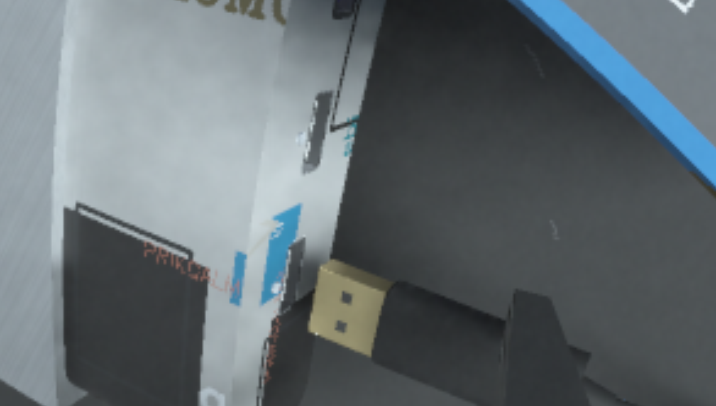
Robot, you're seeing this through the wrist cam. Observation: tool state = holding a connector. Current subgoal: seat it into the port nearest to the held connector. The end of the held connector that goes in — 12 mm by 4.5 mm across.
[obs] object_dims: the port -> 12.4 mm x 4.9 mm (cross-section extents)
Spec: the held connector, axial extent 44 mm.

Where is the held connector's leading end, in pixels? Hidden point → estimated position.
[319, 294]
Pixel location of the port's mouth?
[291, 276]
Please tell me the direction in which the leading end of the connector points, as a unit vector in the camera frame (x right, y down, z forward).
[-0.93, -0.36, 0.10]
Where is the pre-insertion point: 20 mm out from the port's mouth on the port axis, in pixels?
[399, 319]
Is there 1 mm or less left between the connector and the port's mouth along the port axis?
no
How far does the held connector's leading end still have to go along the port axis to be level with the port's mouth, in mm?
5.4 mm
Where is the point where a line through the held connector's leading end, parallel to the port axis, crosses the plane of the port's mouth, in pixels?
[291, 283]
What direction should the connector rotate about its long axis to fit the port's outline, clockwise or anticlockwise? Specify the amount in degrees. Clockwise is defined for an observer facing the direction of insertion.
0 degrees
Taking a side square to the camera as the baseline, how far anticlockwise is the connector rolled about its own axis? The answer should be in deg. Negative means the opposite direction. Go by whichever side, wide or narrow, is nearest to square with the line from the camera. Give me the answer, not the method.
+30
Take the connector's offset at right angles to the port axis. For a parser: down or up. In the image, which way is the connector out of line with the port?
down
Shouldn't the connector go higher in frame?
Yes
